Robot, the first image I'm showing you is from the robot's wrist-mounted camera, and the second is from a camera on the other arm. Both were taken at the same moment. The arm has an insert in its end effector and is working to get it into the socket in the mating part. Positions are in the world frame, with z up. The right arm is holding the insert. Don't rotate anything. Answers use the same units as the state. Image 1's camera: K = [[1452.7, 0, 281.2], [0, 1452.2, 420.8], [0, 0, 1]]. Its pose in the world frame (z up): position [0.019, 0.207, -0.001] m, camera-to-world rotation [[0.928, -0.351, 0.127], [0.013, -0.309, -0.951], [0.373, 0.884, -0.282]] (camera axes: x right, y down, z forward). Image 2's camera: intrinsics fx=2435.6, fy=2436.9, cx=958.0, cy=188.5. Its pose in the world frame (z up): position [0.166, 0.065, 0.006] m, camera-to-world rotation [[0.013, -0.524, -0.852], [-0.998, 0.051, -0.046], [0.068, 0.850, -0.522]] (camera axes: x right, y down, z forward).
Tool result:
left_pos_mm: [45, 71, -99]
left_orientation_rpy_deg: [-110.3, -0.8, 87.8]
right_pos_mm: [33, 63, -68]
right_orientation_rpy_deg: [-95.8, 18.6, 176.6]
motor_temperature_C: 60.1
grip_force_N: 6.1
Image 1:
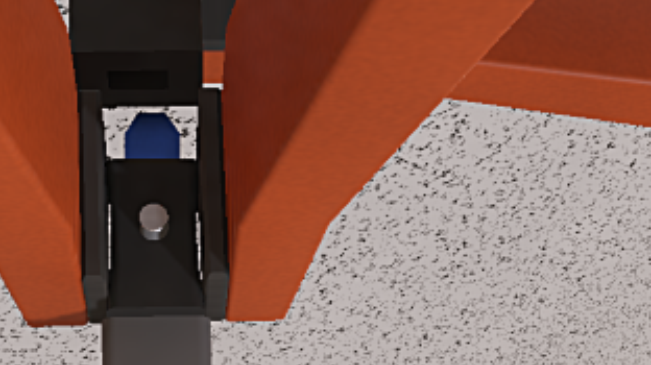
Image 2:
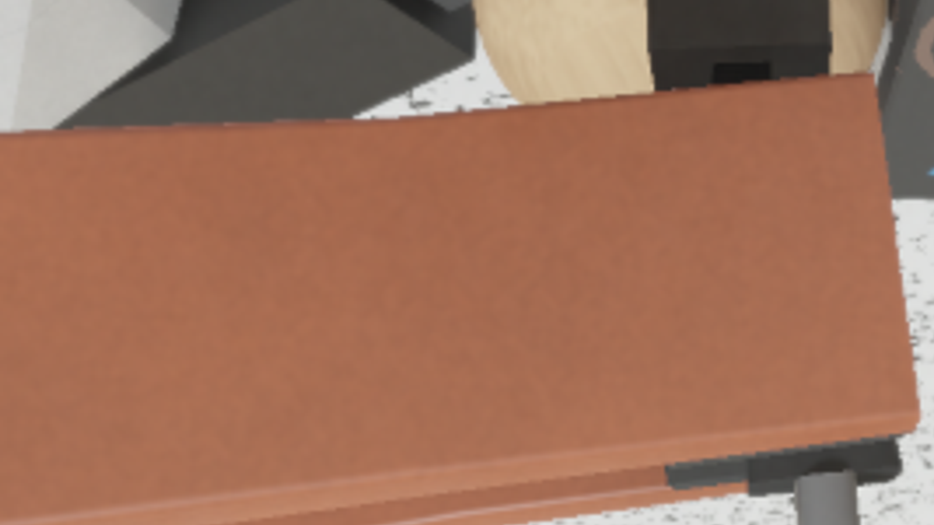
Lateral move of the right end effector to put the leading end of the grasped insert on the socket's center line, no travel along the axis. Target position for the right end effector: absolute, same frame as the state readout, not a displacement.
[32, 66, -68]
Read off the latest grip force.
6.1 N
